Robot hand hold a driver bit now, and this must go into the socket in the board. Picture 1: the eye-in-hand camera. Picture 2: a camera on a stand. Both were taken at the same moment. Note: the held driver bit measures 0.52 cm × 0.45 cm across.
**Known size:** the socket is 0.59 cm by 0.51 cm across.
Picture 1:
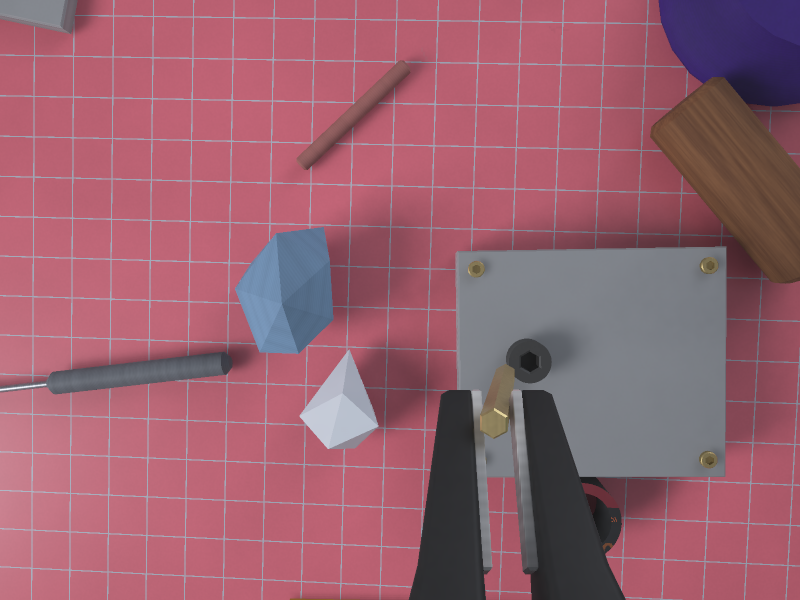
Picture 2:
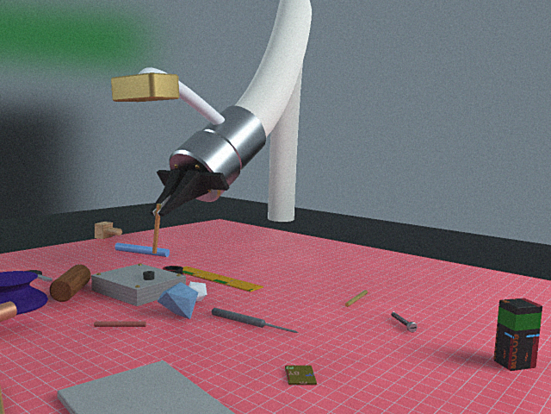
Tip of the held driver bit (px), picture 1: [505, 373]
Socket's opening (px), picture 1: [530, 362]
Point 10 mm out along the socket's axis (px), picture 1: [535, 367]
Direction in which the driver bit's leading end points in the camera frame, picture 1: [0.19, -0.04, 0.98]
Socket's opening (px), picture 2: [148, 272]
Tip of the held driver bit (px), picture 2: [154, 253]
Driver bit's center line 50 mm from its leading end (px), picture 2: [158, 208]
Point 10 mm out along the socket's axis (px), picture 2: [148, 263]
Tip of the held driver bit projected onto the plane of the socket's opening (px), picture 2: [154, 274]
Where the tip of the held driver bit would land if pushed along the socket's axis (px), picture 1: [496, 361]
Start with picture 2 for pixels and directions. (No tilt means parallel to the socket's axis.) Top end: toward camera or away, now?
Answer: toward
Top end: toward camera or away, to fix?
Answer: away
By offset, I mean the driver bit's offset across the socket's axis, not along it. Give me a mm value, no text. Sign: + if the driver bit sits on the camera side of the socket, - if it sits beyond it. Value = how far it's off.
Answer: 7.6
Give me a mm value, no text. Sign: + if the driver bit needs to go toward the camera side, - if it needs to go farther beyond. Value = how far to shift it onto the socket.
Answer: -7.6
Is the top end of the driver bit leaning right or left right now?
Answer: Right
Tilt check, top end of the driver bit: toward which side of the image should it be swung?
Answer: Left
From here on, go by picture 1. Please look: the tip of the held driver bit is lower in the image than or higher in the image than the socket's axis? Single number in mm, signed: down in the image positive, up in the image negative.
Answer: -0.2
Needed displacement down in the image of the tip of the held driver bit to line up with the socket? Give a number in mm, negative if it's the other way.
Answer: 0.2
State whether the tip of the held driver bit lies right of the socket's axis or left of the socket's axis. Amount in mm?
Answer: Left, 9.7 mm
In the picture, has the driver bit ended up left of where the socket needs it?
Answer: Yes
